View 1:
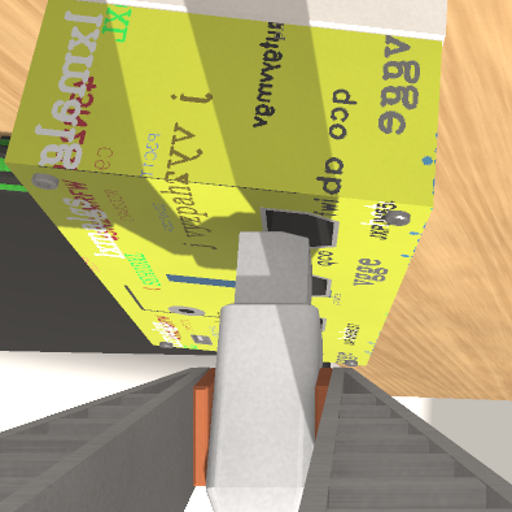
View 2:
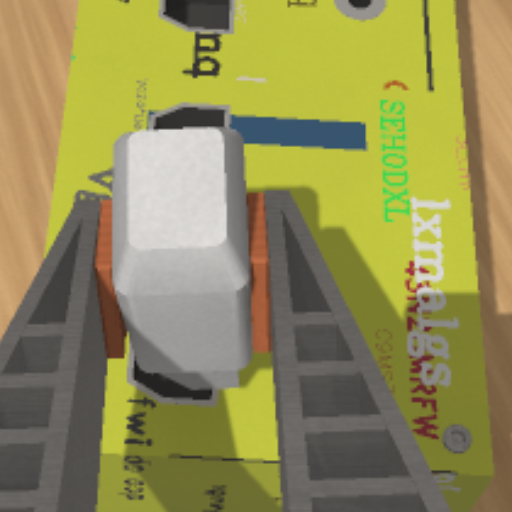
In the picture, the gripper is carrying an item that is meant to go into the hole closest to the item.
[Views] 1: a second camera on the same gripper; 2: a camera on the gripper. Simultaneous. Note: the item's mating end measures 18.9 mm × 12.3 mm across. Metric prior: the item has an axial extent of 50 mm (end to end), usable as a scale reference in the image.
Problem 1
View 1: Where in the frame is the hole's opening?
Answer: (300, 230)

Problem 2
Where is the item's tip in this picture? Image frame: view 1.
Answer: (278, 252)

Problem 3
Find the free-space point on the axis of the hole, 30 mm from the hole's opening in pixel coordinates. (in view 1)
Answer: (281, 387)

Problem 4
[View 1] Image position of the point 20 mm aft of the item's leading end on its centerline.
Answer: (273, 354)

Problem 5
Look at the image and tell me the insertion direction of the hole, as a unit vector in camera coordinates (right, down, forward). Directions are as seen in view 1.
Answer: [0.08, -0.92, 0.37]

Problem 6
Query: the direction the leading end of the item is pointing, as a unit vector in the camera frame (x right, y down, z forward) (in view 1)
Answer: [0.00, -0.88, 0.47]

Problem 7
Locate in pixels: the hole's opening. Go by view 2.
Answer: (174, 343)

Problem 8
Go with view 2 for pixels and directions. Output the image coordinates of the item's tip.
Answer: (197, 332)

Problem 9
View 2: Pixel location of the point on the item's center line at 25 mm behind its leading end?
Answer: (188, 270)

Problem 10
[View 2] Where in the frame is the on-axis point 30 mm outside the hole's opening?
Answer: (177, 249)

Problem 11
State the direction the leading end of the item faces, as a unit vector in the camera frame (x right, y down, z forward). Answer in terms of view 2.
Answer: [0.05, 0.43, 0.90]

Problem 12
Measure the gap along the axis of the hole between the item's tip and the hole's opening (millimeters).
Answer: 4.8

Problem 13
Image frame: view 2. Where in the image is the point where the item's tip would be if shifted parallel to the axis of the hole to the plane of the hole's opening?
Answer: (197, 346)

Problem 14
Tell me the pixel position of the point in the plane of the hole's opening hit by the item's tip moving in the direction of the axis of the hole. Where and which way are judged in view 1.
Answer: (281, 228)

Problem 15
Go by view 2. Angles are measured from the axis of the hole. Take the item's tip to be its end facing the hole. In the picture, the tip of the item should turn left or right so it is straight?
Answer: left

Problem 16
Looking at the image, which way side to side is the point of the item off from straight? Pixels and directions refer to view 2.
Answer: Right

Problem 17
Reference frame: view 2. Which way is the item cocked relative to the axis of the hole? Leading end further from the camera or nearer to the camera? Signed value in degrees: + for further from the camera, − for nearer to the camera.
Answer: +6.3

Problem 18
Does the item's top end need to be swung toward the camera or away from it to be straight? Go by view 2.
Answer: The top end needs to be swung away from the camera.

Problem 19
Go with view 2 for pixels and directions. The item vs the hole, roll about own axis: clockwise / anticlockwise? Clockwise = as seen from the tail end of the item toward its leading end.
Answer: anticlockwise

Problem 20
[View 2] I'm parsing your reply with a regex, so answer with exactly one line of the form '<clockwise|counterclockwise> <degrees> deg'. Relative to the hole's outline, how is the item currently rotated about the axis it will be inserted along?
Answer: counterclockwise 4.3 deg

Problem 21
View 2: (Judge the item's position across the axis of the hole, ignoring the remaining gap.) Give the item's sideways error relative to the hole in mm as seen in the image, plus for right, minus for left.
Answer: +3.6 mm
